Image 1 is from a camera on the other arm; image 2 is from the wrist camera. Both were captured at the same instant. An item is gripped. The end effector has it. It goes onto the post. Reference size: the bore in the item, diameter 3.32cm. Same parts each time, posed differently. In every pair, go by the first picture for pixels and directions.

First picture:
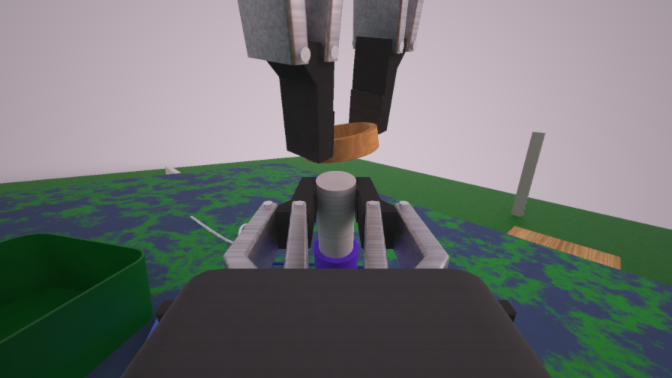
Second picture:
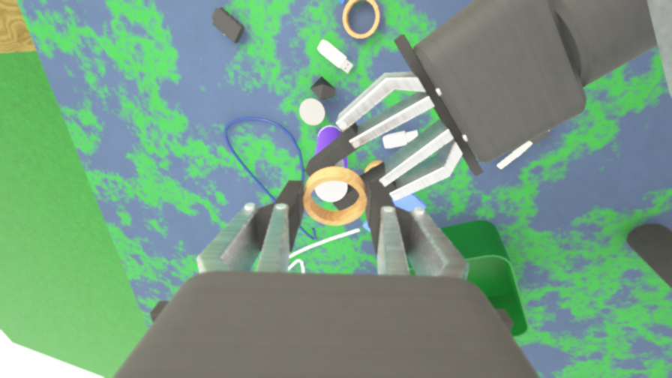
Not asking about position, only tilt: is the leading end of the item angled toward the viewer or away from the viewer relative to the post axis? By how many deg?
9° toward
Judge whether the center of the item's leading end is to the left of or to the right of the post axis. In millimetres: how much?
3.2 mm right
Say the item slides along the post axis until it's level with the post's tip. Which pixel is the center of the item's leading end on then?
(341, 185)

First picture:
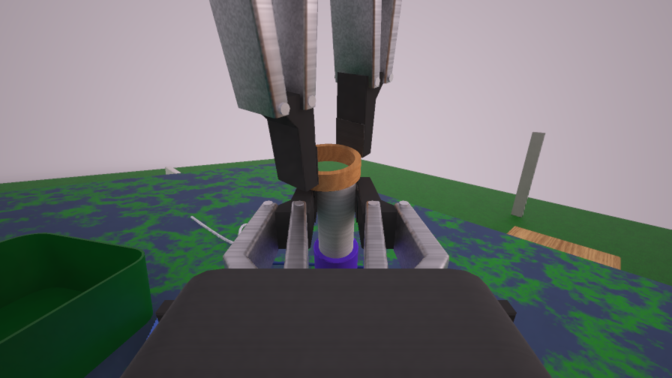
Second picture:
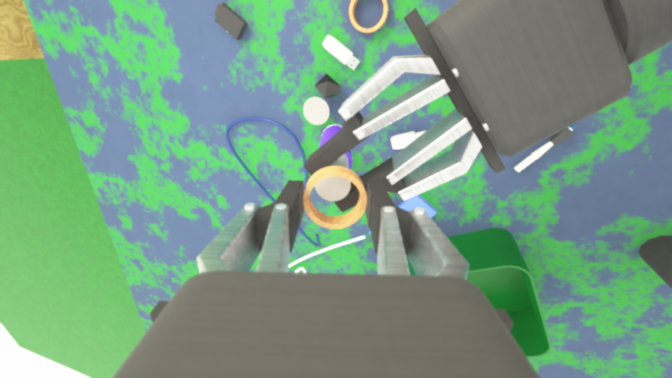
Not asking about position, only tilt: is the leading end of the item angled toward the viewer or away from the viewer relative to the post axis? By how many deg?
1° away
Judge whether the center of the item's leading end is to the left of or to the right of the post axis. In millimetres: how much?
5.3 mm left
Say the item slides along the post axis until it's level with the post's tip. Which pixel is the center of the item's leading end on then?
(327, 178)

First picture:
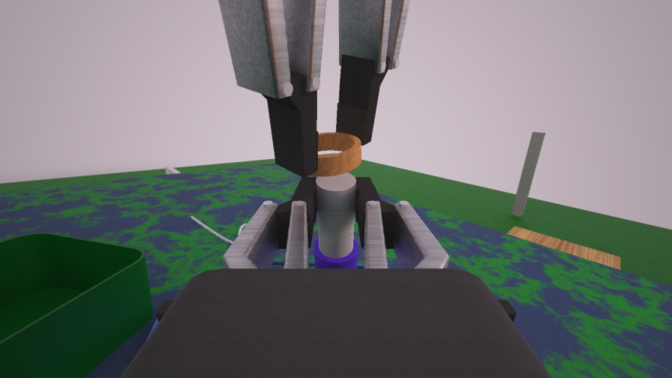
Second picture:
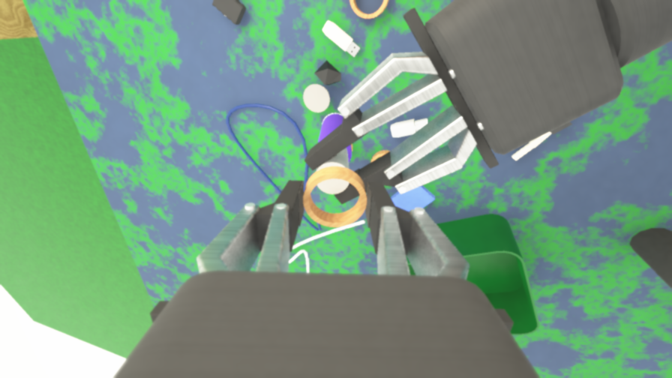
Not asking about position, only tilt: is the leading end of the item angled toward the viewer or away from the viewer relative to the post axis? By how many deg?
3° toward
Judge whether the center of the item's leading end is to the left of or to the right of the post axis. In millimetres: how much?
5.4 mm left
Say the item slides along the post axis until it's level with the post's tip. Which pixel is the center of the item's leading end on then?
(327, 178)

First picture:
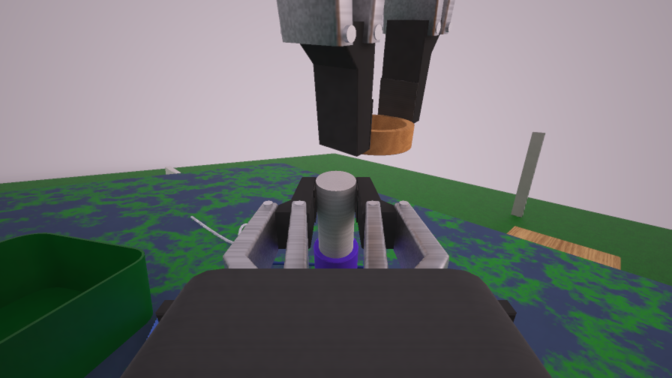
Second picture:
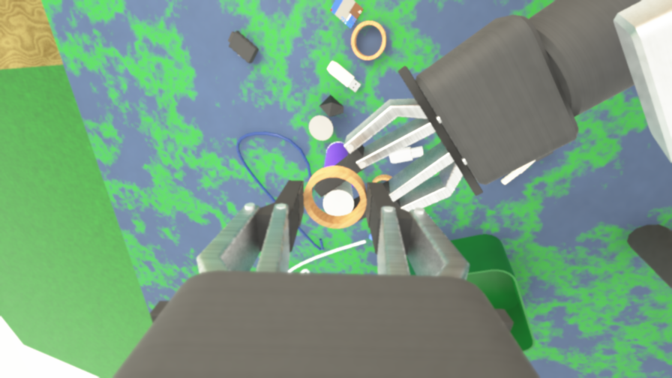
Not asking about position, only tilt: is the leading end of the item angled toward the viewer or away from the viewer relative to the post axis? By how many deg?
6° toward
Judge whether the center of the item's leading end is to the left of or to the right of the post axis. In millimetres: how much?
18.6 mm right
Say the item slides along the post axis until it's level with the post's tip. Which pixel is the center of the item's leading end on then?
(367, 190)

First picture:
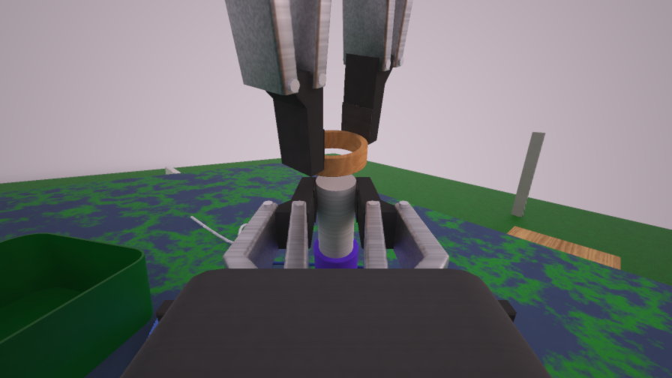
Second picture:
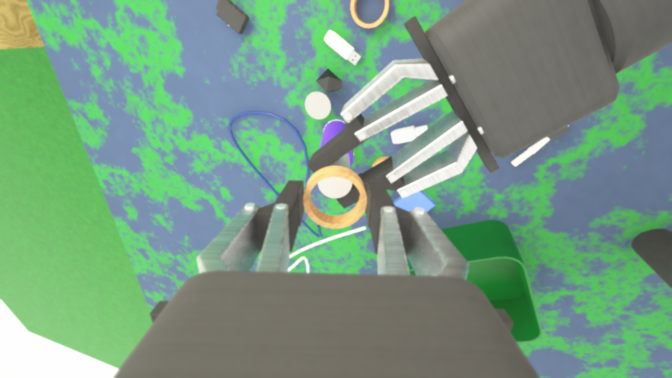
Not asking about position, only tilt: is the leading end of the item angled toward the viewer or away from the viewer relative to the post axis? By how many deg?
0°
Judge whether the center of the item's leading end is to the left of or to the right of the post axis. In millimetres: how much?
2.3 mm left
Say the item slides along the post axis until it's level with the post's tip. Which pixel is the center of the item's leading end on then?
(332, 179)
